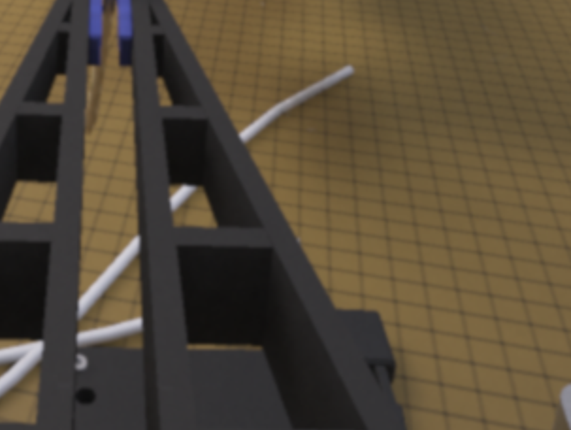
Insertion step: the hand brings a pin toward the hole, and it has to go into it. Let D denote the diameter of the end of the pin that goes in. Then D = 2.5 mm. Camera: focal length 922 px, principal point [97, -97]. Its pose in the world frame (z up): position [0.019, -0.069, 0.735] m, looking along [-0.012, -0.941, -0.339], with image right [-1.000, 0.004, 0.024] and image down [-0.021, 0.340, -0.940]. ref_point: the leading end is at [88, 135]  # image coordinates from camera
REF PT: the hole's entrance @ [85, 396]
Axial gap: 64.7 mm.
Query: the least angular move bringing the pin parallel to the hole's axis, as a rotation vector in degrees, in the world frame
[-3, 7, 0]

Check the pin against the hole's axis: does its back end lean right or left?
right

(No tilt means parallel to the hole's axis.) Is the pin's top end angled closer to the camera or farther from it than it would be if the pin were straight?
It's angled farther from the camera.

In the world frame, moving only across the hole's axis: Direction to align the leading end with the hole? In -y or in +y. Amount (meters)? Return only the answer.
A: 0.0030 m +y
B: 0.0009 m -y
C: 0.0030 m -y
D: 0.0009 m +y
A

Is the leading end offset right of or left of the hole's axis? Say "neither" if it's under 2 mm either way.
neither

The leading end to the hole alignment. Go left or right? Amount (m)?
right, 0.0007 m

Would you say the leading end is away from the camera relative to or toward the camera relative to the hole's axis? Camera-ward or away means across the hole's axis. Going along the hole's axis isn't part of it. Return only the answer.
away

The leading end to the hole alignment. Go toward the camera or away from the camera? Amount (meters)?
toward, 0.0030 m

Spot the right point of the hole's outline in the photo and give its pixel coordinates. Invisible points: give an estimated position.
[96, 396]

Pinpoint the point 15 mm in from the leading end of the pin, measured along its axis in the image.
[99, 67]

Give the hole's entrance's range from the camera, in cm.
22.9 cm

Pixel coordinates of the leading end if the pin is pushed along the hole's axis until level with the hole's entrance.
[82, 384]

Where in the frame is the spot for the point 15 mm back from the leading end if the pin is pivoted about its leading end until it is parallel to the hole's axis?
[90, 69]
